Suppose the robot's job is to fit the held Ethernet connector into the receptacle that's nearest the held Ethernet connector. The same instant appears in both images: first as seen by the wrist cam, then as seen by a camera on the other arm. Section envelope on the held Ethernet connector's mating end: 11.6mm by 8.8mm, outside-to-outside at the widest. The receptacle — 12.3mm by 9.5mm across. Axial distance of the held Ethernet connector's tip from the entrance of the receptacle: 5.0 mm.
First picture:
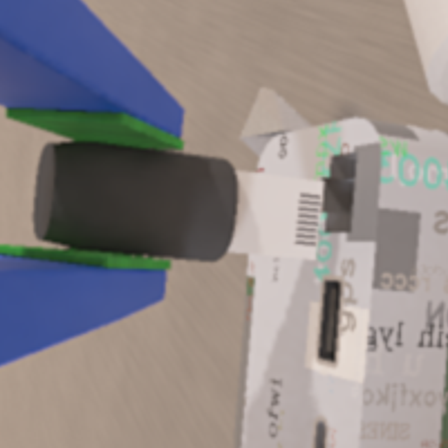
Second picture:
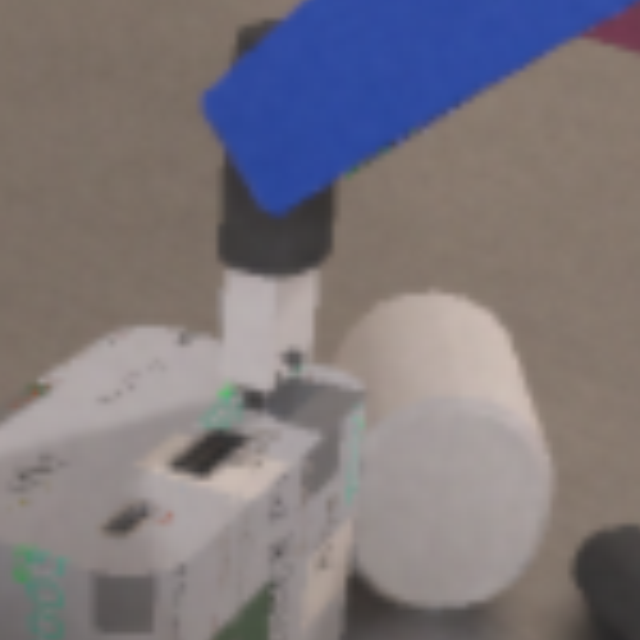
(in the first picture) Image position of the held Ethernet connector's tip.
[309, 220]
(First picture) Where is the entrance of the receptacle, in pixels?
[340, 193]
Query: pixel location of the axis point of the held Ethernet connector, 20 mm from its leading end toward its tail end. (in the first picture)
[188, 207]
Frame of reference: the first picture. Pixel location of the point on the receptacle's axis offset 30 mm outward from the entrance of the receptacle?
[159, 170]
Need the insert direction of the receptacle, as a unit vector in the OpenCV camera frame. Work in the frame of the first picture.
[0.94, 0.08, 0.34]
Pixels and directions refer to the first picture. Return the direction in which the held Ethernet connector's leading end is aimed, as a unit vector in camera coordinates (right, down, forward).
[0.94, 0.08, 0.34]
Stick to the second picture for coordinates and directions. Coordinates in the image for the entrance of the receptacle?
[280, 395]
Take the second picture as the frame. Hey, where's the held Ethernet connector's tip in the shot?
[265, 371]
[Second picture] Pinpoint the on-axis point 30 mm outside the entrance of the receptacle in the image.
[298, 165]
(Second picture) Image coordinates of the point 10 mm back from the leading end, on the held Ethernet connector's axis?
[271, 295]
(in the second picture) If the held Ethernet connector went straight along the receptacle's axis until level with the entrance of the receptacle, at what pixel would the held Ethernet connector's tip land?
[263, 407]
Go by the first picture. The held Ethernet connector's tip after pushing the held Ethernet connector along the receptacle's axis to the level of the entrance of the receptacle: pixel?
[337, 223]
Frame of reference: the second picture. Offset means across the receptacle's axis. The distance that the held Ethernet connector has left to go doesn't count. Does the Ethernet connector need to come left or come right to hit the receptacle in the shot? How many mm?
Right, 2 mm
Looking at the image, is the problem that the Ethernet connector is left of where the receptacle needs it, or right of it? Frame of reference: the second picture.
It's left of it.
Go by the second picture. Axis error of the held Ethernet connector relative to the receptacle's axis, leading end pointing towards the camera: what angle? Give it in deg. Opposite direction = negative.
0
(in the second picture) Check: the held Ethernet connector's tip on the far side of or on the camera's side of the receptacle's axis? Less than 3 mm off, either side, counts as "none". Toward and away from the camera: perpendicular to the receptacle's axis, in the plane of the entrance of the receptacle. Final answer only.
Camera's side
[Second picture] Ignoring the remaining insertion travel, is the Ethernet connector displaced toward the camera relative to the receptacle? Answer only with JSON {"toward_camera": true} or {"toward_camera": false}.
{"toward_camera": true}
